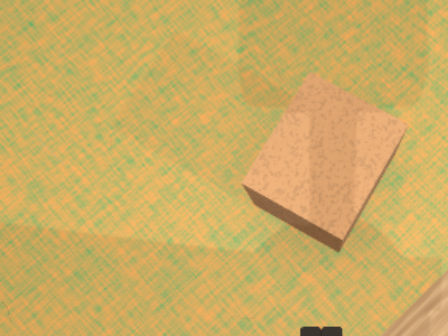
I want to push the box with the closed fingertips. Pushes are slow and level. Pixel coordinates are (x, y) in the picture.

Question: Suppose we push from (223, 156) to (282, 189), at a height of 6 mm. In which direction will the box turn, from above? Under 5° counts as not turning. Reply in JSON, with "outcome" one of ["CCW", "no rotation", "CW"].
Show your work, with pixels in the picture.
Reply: In the picture, it goes mostly right.
The center of mass is at (325, 168). Projected to the push's height, it's at (325, 177).
The push's line passes below the center of mass.
Pushing right, below the center of mass, turns it counterclockwise.
Answer: {"outcome": "CCW"}
